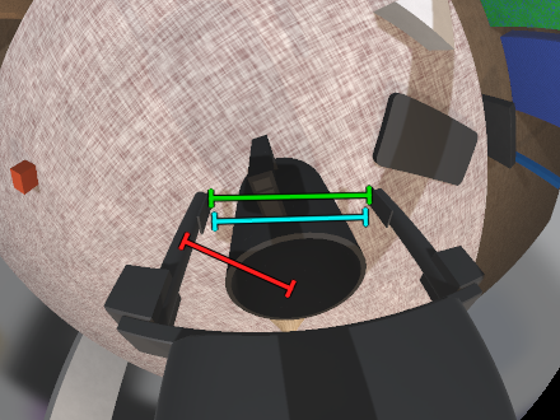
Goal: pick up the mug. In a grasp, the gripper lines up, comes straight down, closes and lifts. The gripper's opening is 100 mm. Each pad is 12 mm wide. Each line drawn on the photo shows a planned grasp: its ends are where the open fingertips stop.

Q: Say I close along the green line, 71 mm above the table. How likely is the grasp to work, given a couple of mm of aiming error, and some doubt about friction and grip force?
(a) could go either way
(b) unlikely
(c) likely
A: c
